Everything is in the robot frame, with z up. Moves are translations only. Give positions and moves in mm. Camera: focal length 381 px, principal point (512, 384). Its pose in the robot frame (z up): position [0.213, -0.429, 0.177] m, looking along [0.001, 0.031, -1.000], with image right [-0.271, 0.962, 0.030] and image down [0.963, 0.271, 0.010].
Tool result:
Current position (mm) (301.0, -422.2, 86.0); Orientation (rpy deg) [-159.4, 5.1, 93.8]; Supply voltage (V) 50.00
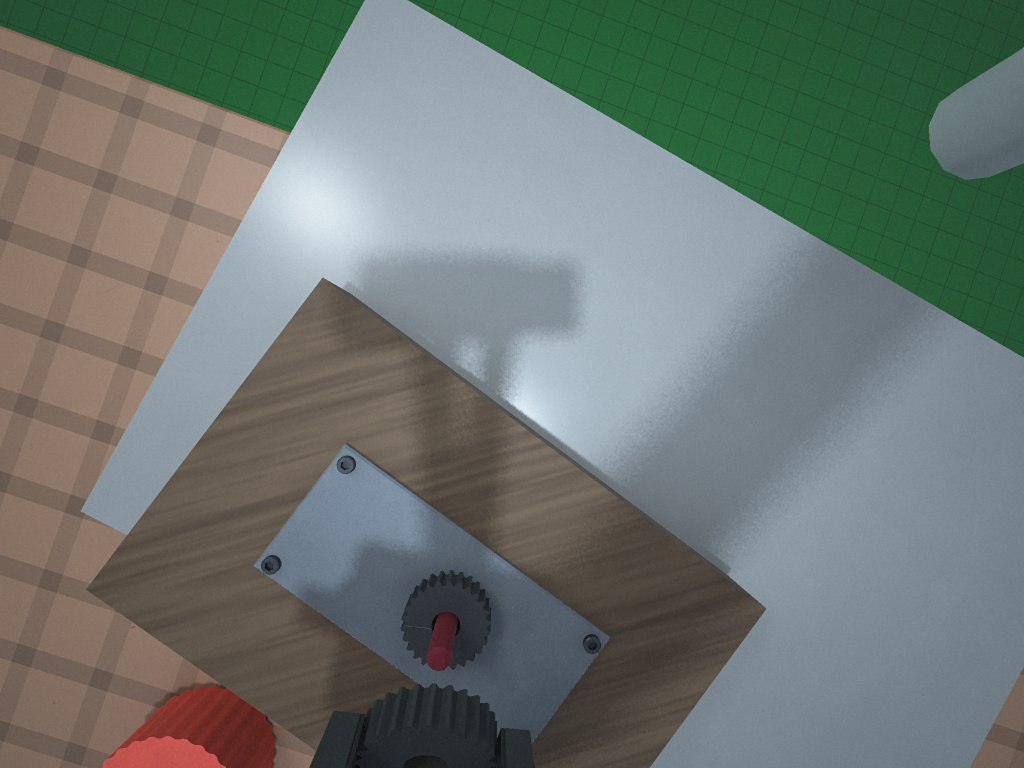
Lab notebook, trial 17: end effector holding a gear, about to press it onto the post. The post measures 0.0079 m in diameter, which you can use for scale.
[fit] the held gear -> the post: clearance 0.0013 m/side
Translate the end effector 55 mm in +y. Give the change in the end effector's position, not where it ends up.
(0.0, 55.0, 0.0)
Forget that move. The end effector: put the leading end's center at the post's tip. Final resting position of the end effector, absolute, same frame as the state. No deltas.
(304.9, -423.8, 60.4)
